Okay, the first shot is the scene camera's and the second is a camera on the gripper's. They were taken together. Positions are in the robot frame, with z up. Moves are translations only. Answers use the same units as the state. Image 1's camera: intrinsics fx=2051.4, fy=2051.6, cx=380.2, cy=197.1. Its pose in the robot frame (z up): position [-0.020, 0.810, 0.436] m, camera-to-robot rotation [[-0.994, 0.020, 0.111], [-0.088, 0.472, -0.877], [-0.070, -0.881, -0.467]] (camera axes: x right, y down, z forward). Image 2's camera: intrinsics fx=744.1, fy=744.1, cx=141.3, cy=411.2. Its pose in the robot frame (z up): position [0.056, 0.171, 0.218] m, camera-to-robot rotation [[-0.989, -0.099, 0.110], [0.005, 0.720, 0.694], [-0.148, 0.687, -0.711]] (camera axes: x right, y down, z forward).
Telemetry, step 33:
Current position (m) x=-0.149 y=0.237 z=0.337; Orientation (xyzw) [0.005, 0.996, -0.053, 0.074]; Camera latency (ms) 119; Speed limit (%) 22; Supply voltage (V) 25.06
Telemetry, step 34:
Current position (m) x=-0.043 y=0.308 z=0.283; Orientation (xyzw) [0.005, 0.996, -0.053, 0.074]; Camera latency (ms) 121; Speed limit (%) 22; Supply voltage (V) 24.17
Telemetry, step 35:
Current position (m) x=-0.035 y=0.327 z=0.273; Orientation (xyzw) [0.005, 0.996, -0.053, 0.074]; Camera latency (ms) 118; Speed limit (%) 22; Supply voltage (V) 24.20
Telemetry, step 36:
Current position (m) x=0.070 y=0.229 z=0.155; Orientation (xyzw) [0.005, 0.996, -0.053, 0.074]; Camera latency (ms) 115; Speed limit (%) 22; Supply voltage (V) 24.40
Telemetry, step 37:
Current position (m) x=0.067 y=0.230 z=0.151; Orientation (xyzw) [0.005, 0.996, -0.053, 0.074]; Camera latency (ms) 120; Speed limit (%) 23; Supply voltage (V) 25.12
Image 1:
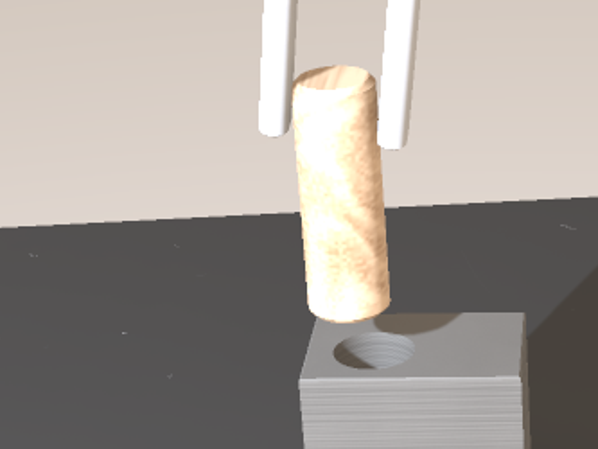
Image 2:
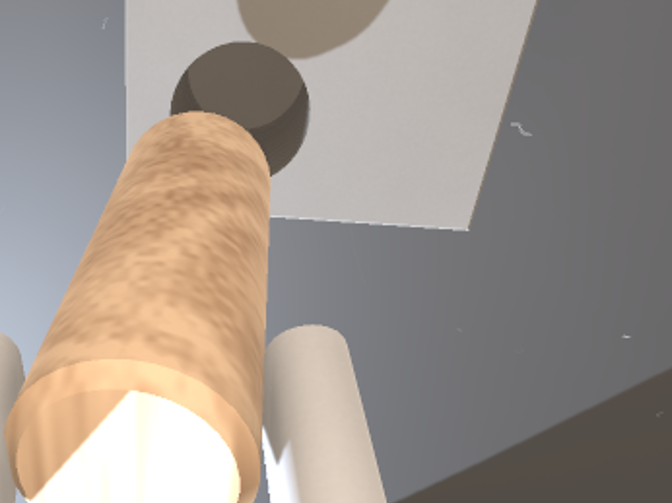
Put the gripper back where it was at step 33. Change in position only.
x=-0.216 y=0.007 z=0.186
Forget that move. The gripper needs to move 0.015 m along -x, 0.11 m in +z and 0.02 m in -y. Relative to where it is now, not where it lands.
x=-0.015 y=-0.020 z=0.110
